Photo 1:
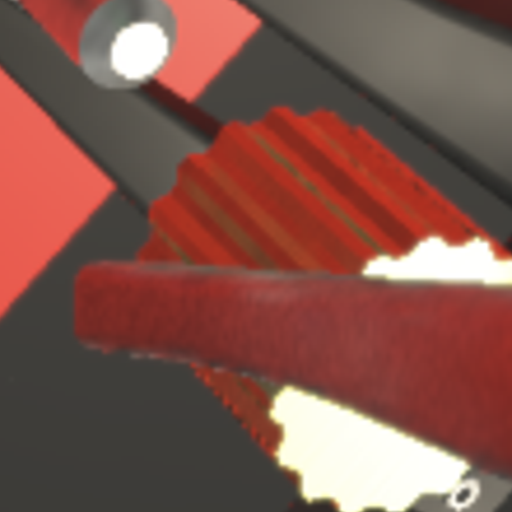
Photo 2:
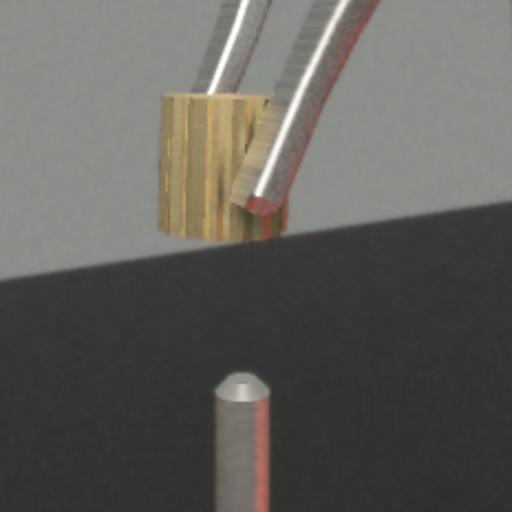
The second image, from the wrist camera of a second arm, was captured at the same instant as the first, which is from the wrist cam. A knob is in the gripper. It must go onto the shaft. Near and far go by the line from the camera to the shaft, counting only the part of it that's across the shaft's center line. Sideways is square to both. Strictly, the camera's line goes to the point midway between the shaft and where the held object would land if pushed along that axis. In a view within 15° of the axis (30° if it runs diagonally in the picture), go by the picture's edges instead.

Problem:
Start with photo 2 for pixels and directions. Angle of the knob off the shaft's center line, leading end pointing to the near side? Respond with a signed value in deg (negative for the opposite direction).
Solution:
1

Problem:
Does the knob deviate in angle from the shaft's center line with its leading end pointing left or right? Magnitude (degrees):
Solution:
Left, 1°

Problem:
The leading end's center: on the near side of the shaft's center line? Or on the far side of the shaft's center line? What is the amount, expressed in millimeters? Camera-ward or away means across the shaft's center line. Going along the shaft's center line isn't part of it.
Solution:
Near side, 2 mm

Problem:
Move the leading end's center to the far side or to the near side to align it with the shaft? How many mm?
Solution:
Far side, 2 mm
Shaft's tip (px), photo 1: [139, 50]
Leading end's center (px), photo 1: [267, 236]
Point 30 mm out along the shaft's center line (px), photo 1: [315, 228]
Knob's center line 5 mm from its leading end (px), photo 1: [300, 268]
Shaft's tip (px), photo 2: [242, 378]
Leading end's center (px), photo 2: [221, 228]
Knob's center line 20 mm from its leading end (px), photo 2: [225, 101]
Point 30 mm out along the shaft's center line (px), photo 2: [242, 186]
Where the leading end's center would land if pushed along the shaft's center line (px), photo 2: [221, 383]
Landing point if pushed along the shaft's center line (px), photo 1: [133, 95]

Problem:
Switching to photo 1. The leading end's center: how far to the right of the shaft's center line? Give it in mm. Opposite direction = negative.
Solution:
-3

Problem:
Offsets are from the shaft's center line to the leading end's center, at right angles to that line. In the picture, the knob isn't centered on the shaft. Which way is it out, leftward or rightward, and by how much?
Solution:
Leftward, 3 mm
